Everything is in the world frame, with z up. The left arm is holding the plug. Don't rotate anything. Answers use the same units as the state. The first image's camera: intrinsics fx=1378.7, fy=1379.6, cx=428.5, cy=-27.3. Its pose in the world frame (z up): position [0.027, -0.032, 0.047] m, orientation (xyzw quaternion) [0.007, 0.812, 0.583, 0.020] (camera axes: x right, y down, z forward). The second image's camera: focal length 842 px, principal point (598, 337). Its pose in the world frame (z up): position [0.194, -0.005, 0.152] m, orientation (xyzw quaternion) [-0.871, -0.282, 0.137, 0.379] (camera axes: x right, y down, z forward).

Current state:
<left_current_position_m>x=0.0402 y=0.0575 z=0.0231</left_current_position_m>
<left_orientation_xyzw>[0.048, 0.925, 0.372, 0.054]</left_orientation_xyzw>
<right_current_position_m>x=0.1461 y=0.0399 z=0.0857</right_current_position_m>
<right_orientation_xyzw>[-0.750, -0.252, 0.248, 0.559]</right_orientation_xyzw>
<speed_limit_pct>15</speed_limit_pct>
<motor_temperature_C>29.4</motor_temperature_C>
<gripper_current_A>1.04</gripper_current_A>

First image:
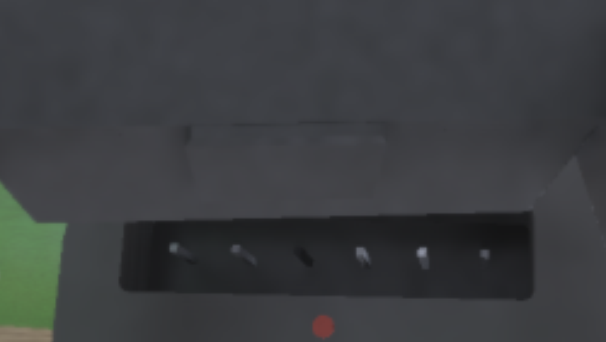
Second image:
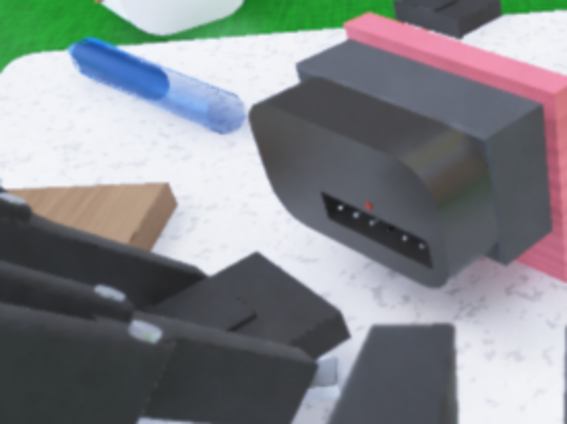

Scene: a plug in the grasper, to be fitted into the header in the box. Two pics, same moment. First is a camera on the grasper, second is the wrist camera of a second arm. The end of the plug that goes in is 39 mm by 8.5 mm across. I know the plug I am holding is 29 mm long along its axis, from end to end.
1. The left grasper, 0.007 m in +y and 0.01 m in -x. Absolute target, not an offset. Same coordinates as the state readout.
x=0.0302 y=0.0645 z=0.0231
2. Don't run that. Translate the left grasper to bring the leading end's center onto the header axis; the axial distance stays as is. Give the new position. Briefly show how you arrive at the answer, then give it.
Now at x=0.0402 y=0.0575 z=0.0231
Move by x=-0.0008 y=0.0000 z=0.0034
x: 0.0402 - 0.0008 = 0.0394
y: 0.0575 + 0.0000 = 0.0575
z: 0.0231 + 0.0034 = 0.0265
Answer: x=0.0394 y=0.0575 z=0.0265
